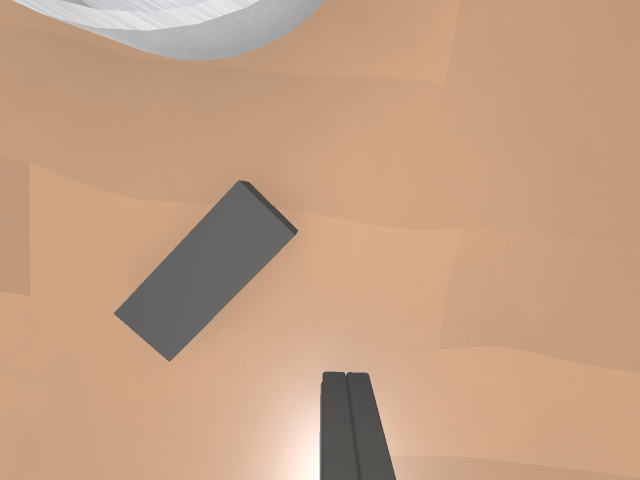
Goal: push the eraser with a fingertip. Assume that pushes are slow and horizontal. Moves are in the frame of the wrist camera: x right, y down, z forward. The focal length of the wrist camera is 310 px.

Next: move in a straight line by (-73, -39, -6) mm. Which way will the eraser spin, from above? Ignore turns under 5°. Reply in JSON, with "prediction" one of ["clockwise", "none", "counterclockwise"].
{"prediction": "clockwise"}

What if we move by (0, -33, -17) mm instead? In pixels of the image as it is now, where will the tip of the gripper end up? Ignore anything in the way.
(349, 307)
